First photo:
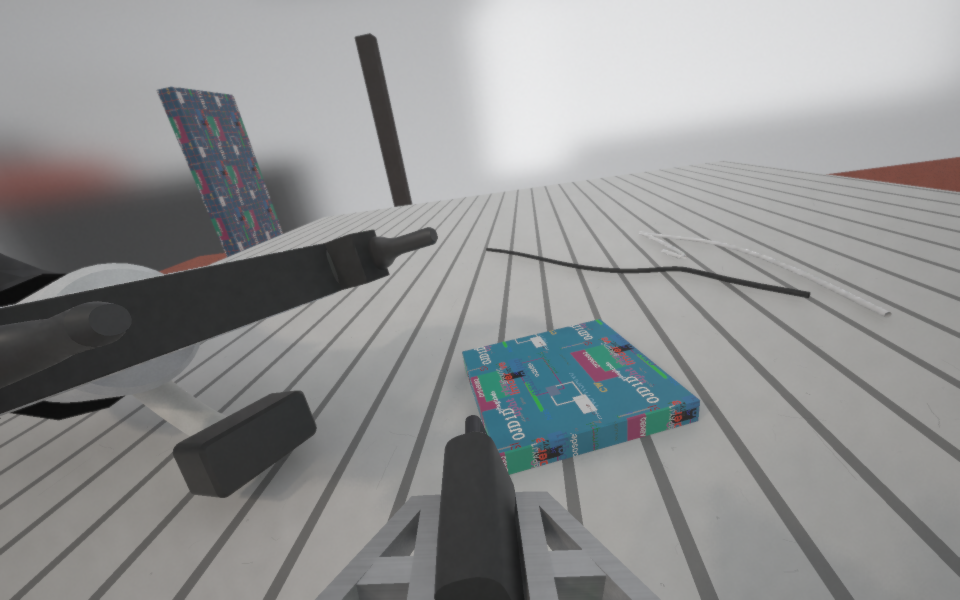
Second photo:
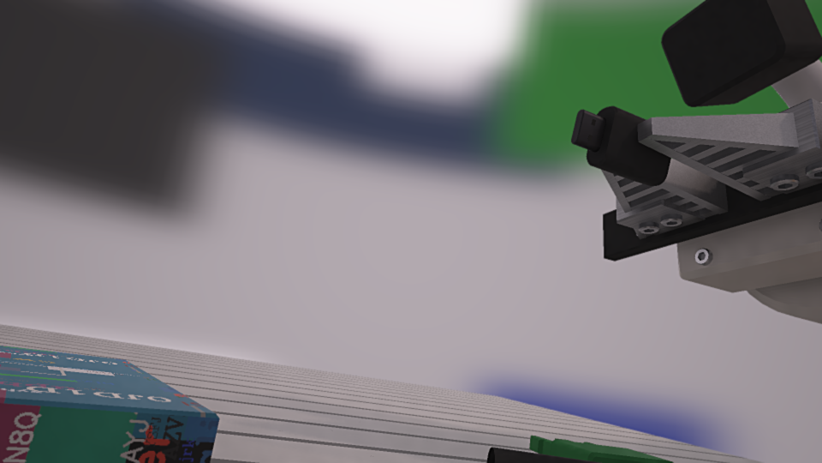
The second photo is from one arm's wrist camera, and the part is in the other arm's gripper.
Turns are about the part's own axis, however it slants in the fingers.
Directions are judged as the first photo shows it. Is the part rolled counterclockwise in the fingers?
Yes
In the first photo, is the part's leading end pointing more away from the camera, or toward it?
Away
